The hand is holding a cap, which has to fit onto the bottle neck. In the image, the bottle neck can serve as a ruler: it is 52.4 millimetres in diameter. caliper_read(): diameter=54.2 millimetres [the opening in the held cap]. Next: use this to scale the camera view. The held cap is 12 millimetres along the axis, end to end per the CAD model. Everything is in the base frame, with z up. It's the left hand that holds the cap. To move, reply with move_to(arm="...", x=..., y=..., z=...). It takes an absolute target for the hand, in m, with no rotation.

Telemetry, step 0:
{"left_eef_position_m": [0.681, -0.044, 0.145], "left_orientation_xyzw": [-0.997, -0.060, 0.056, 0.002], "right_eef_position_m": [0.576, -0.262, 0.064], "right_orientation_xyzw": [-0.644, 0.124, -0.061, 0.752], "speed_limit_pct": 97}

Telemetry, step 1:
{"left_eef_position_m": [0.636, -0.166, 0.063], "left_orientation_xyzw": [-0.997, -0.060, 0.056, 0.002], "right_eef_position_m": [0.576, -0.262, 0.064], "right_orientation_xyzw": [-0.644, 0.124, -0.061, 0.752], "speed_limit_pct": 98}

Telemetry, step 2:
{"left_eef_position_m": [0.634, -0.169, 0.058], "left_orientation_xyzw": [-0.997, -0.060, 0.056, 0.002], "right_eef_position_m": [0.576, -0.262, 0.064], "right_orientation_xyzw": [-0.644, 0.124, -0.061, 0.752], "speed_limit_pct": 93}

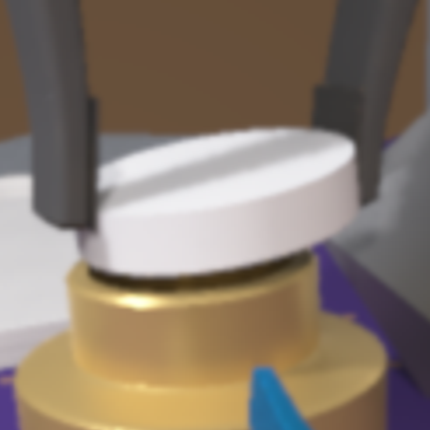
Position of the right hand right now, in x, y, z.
[0.576, -0.262, 0.064]

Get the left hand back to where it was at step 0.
move_to(arm="left", x=0.681, y=-0.044, z=0.145)

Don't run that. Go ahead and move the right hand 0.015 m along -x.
move_to(arm="right", x=0.561, y=-0.262, z=0.064)

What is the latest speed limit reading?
93%
